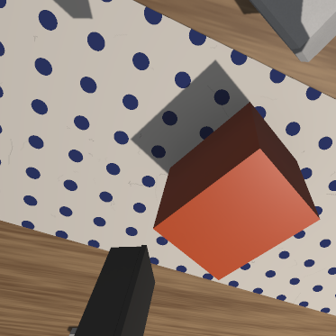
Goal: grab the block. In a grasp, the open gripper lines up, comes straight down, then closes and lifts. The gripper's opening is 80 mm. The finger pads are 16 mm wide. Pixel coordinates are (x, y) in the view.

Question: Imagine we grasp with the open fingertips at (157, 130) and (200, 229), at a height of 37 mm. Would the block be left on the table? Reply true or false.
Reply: true
